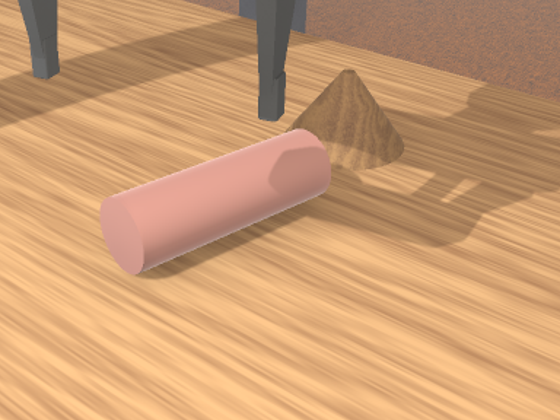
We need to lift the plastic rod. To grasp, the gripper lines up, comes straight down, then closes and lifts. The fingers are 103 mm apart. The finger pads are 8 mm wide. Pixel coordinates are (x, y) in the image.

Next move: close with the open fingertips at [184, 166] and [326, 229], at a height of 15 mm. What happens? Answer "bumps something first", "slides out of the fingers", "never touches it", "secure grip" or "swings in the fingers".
secure grip
